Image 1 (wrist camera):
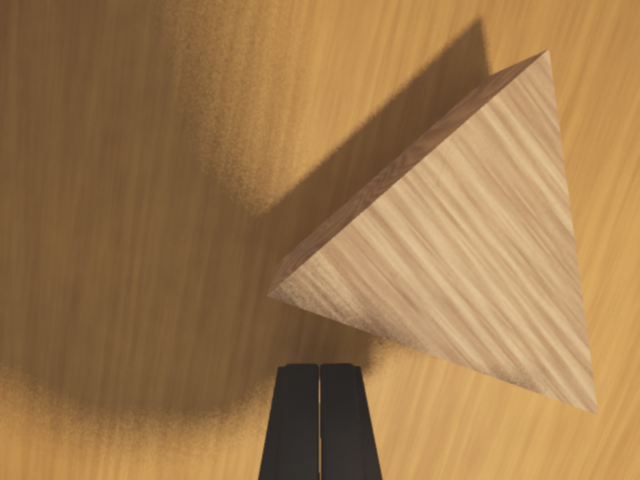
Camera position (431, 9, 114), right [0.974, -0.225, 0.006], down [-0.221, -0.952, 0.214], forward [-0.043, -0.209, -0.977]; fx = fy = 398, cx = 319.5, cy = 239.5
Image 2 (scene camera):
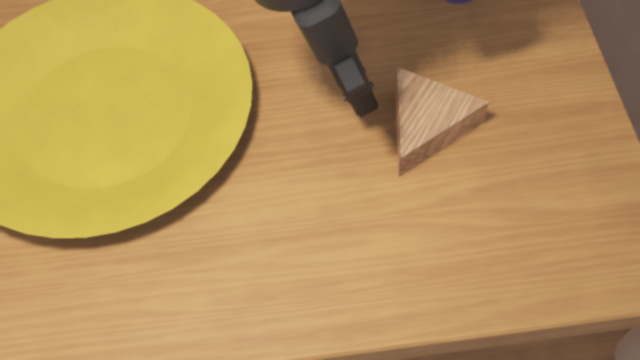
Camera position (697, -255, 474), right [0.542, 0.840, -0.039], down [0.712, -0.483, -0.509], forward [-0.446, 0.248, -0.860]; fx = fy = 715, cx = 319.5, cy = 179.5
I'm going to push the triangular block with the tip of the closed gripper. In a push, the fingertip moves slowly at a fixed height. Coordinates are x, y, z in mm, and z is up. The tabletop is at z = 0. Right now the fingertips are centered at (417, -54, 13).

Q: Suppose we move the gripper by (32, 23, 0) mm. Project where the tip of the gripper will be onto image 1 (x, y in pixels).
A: (418, 287)

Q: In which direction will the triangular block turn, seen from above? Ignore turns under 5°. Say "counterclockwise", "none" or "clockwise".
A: none
